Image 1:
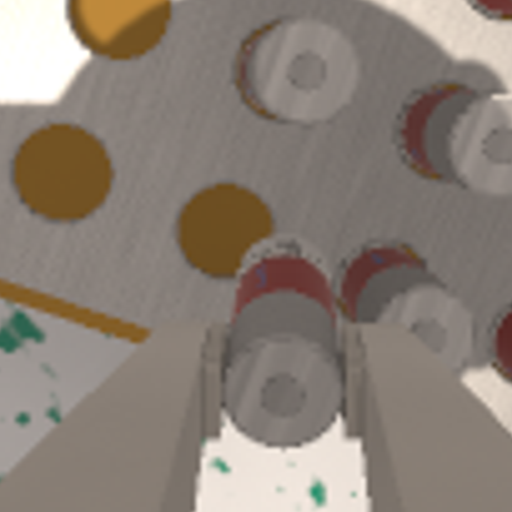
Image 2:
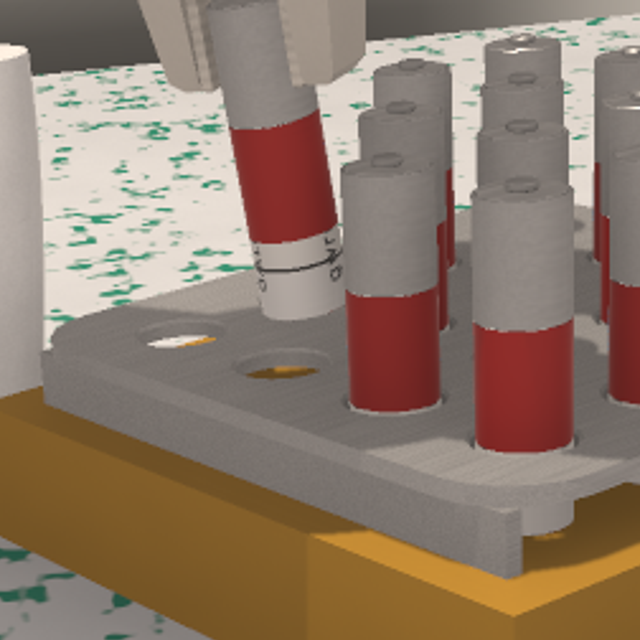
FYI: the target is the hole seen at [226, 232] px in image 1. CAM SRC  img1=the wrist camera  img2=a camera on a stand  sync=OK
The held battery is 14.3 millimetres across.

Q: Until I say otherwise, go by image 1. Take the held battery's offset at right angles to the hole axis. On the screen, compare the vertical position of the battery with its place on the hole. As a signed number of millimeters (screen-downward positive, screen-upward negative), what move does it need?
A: -6 mm
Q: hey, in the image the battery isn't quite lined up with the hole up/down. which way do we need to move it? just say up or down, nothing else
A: up
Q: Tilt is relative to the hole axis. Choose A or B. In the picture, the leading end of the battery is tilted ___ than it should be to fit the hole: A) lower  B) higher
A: B
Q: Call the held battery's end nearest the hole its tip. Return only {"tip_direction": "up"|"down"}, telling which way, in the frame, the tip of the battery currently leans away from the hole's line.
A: {"tip_direction": "up"}
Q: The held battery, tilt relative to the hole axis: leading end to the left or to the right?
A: right
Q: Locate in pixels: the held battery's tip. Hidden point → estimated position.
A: [284, 277]
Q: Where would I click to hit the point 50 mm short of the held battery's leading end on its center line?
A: [283, 393]
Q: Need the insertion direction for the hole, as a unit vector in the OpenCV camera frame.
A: [-0.09, -0.17, 0.98]
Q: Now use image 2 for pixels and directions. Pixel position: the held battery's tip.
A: [307, 305]
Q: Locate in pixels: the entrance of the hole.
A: [282, 363]
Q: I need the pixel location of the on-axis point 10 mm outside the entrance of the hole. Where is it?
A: [278, 305]
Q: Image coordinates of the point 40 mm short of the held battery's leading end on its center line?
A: [263, 60]
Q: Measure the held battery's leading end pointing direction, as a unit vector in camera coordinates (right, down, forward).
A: [0.21, 0.88, 0.43]
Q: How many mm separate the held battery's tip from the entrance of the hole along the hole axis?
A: 12 mm
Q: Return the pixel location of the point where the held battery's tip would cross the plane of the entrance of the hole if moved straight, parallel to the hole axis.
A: [310, 378]
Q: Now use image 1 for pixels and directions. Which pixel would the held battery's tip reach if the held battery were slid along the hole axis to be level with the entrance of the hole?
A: [278, 265]
